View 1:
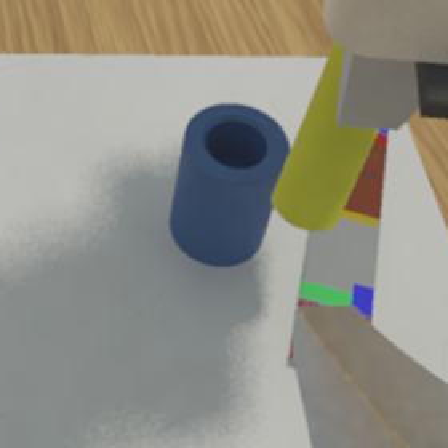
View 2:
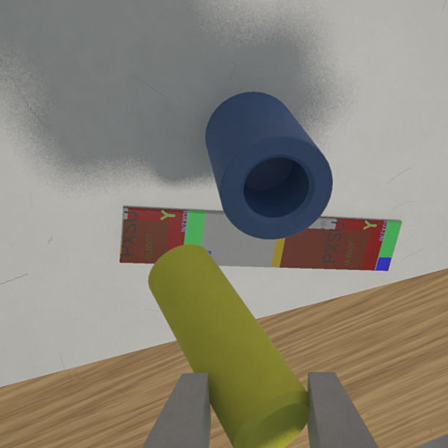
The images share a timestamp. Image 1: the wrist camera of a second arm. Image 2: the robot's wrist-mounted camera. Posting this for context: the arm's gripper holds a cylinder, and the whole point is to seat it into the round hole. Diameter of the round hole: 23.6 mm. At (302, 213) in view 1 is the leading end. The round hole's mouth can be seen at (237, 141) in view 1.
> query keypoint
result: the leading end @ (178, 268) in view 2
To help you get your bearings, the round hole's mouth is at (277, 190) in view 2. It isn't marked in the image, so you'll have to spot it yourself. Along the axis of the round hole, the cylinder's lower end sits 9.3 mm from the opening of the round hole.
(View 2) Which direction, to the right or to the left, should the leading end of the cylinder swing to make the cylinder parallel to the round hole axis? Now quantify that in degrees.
17° right
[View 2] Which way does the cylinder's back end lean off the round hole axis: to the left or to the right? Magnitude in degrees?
17° right
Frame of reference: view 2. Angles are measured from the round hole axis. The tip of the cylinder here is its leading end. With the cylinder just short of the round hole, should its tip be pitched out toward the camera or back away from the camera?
Back away from the camera
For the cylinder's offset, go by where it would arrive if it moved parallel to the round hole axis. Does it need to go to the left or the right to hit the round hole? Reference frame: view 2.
right
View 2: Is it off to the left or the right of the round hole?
left
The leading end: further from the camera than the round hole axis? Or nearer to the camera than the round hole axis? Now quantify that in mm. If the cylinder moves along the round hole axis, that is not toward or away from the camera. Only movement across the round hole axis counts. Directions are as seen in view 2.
14.1 mm further
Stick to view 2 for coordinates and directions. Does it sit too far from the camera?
Yes.
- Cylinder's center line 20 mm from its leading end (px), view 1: (322, 165)
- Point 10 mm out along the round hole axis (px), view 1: (241, 123)
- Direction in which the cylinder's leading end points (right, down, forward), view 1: [-0.25, 0.87, 0.43]
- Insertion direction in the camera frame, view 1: [-0.07, 0.71, 0.70]
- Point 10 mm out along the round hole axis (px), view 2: (284, 203)
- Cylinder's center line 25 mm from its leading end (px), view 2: (209, 319)
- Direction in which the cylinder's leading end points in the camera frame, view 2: [-0.47, -0.48, 0.74]
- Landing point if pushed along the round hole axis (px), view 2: (177, 253)
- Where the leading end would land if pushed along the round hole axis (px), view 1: (296, 229)
